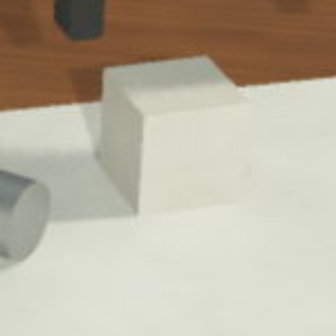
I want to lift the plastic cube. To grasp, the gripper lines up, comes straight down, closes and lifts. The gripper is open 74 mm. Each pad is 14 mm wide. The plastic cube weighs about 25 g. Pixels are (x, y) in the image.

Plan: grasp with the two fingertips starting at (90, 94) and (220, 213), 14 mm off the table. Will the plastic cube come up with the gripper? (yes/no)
yes
